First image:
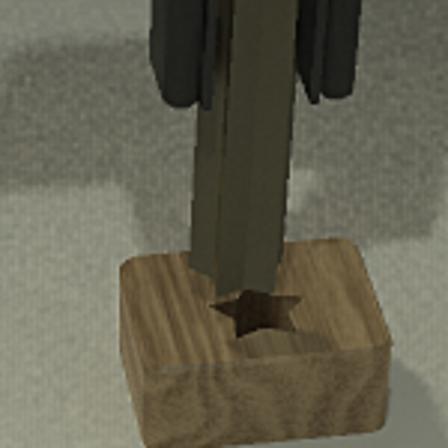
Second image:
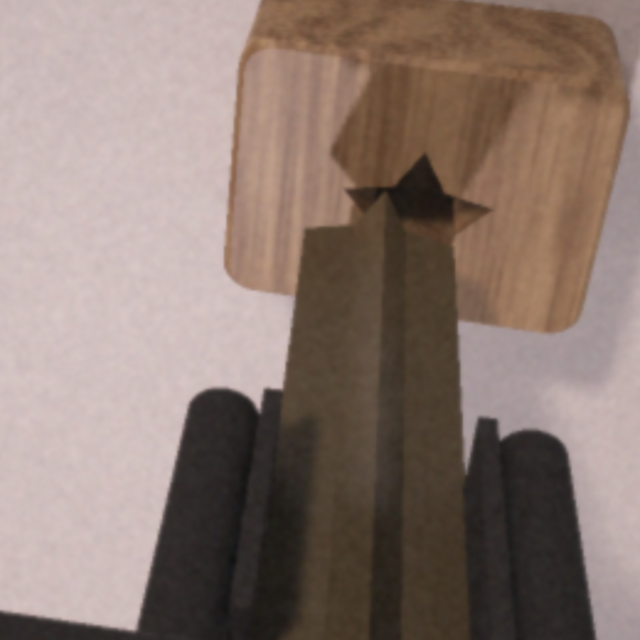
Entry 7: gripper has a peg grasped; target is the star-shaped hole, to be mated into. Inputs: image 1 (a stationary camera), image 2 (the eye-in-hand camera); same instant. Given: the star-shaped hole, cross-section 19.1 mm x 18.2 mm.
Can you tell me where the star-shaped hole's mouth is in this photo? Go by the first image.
(258, 310)

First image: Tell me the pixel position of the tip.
(238, 273)

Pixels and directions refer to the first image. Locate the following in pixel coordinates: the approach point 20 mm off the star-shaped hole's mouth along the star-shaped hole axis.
(262, 224)

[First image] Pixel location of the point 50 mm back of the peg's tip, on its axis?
(253, 41)

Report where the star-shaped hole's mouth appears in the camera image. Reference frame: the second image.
(414, 219)

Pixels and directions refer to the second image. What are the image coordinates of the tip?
(376, 257)

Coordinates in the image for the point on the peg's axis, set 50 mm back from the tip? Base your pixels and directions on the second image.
(361, 560)

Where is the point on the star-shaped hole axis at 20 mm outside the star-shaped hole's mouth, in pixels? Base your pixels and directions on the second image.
(407, 311)

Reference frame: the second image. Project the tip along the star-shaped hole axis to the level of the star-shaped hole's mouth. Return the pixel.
(380, 216)

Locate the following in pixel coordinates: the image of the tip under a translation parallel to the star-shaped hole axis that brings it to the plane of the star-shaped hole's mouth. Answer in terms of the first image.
(236, 313)

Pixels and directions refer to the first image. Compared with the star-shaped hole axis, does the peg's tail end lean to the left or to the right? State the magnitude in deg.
right, 2 deg

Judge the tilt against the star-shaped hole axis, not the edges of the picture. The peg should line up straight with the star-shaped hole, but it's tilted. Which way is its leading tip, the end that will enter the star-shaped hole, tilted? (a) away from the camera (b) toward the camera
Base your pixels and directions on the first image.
b

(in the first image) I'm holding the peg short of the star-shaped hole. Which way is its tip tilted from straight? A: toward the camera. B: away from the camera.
A

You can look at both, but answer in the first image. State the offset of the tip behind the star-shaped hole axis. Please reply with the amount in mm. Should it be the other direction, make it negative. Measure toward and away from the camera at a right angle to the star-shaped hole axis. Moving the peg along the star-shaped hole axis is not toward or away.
-1.1

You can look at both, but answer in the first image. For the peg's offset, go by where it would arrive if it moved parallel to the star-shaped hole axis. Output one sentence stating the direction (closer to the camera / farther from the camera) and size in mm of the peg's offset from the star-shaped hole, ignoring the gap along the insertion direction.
The peg is 1.1 mm closer to the camera.
